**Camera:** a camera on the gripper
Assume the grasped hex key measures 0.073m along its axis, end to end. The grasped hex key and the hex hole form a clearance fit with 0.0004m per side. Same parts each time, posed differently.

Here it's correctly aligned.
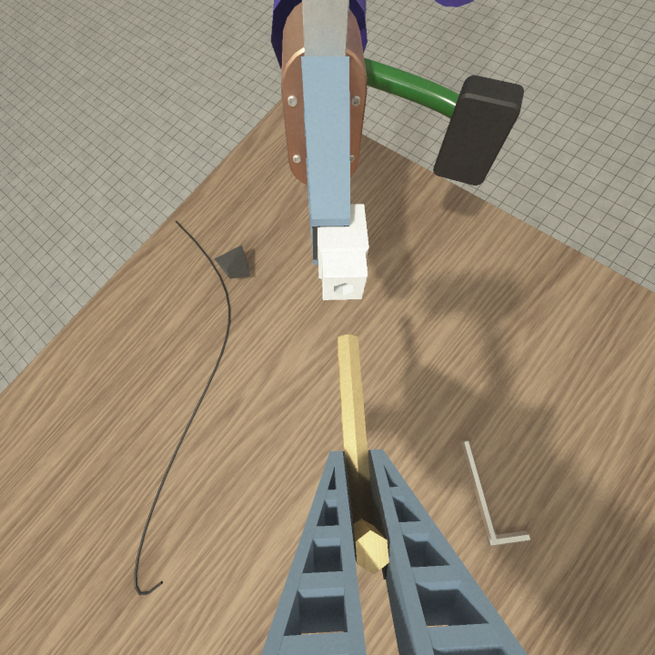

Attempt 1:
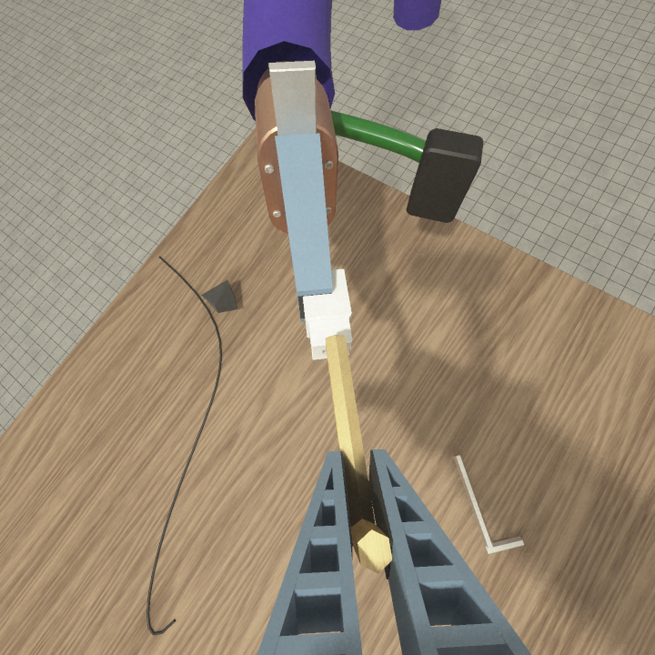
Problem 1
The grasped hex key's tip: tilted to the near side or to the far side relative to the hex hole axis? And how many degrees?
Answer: 0 deg
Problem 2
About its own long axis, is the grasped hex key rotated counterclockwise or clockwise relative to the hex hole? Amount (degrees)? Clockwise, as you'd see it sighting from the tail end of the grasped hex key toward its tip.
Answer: 0 deg
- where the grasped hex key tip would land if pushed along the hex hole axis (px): (334,334)

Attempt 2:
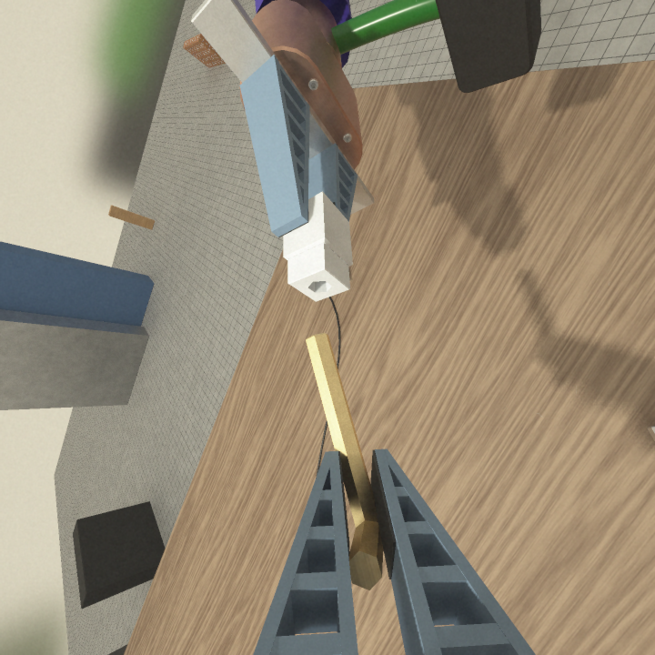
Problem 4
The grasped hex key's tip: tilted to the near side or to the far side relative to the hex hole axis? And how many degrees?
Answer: near side, 10 deg
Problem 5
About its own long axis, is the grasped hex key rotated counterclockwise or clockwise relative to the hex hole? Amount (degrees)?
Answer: clockwise, 20 deg
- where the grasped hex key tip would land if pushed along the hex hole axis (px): (315,282)

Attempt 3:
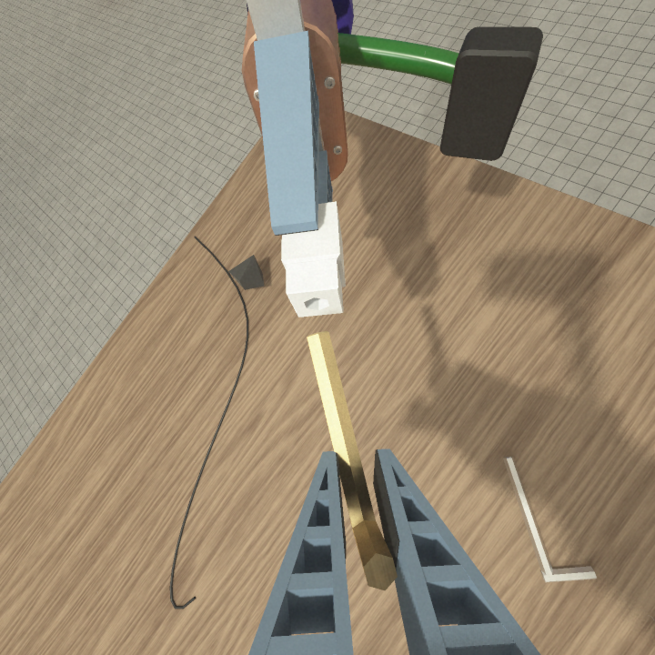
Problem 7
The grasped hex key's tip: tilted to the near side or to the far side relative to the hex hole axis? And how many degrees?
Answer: near side, 16 deg
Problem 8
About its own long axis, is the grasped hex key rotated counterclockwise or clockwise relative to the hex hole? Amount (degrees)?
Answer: clockwise, 9 deg
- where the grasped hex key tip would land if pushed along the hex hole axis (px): (316,307)

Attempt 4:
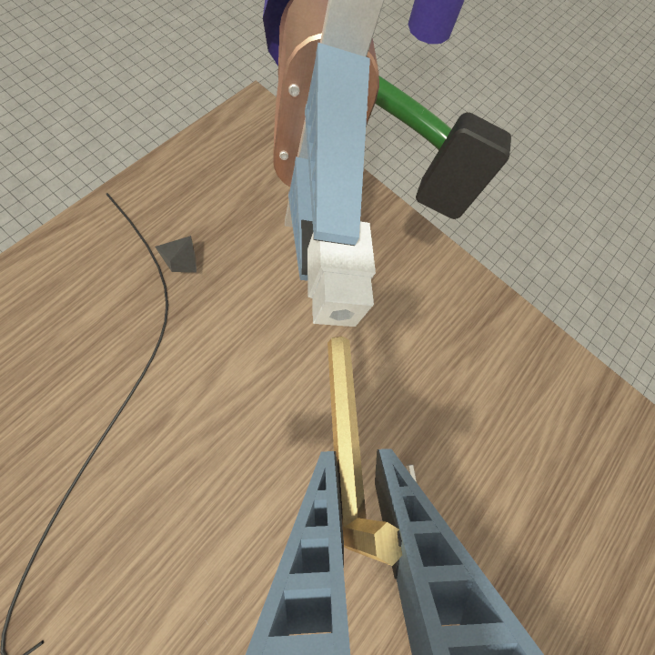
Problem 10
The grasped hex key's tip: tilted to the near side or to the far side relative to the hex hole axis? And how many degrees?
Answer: far side, 3 deg
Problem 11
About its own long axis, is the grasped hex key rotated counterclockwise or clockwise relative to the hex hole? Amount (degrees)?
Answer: clockwise, 4 deg
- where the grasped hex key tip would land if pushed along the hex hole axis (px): (337,329)

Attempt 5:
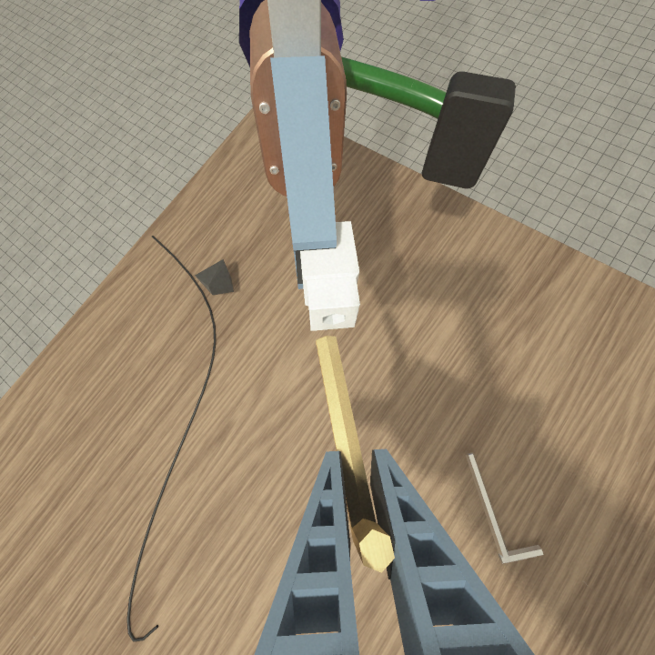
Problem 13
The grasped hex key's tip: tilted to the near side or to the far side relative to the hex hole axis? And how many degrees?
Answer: 0 deg
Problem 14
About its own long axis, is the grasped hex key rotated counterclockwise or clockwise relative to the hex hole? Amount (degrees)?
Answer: 0 deg
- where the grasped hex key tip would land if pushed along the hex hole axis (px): (324,329)

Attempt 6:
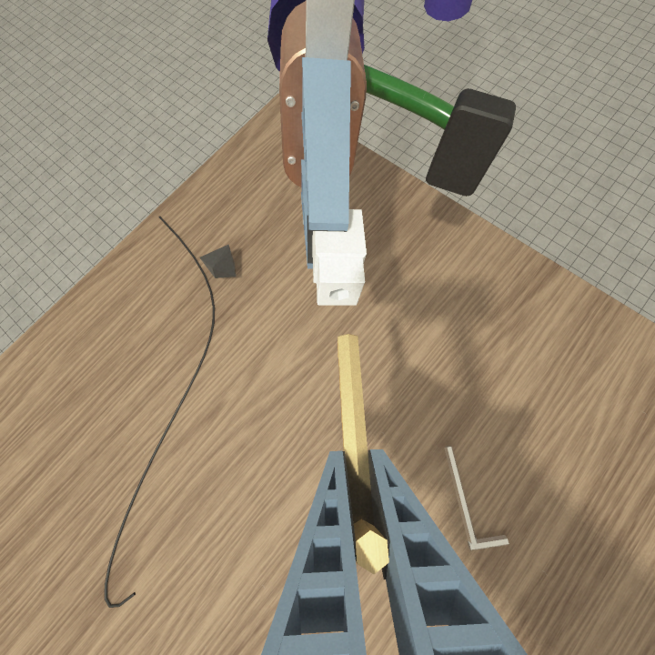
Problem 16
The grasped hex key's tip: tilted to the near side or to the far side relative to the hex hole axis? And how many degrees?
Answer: 0 deg
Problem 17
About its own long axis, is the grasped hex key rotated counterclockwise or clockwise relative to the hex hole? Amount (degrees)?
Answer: counterclockwise, 4 deg
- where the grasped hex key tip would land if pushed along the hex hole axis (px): (344,295)

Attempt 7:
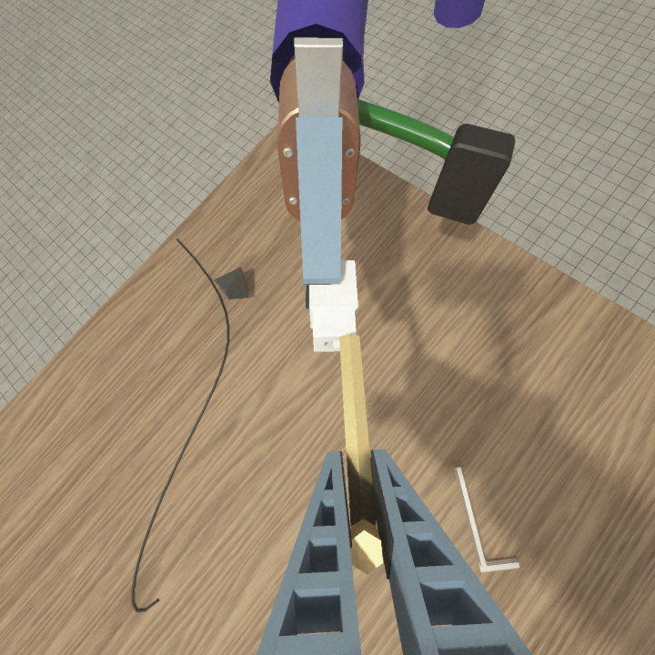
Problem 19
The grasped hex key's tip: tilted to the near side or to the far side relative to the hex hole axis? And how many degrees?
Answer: 0 deg
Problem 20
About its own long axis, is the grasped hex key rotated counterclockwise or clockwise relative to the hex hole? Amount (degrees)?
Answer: counterclockwise, 6 deg
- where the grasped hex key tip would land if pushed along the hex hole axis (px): (349,331)
